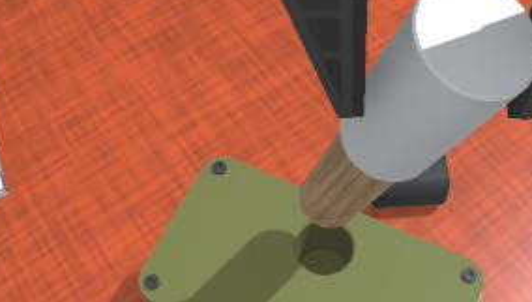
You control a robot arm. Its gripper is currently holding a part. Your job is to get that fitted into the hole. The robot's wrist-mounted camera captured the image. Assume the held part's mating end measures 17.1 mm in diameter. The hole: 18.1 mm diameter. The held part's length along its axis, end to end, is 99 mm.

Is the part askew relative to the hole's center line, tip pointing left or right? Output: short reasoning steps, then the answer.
Tip at (329, 198)
50 mm back along its center line: (381, 141)
If it were straight, that would be at (334, 96)
The difference has a component of 48.9 px right
At about 4.69 px/mm, that's 48.9 / 4.69 = 10.4 mm
Its tail end leans asin(10.4 / 50) = 12° that way, so its tip points left
=> Left

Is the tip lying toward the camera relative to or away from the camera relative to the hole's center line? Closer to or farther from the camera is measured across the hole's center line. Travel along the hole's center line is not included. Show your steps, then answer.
Tip at (329, 198), hole at (324, 246)
Gap along the axis ≈ 26.4 mm
Pushed straight in, it lands at (327, 234)
Its miss has a component of 11.9 px away from the camera
Scale that way ≈ 2.95 px/mm
Offset = 11.9 / 2.95 = 4.0 mm
=> Away

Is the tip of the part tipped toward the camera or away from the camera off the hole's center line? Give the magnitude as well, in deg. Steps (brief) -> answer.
Tip at (329, 198)
50 mm back along its center line: (381, 141)
If it were straight, that would be at (334, 96)
The difference has a component of 36.7 px toward the camera
At about 3.95 px/mm, that's 36.7 / 3.95 = 9.3 mm
Its tail end leans asin(9.3 / 50) = 11° that way, so its tip points away from the camera
=> Away, 11 degrees
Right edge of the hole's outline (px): (353, 247)
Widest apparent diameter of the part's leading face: 61 px
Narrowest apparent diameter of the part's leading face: 57 px
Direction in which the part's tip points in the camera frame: [-0.26, 0.26, 0.93]
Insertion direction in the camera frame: [-0.05, 0.46, 0.89]
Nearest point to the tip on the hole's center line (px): (325, 211)
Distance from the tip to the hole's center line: 4.1 mm
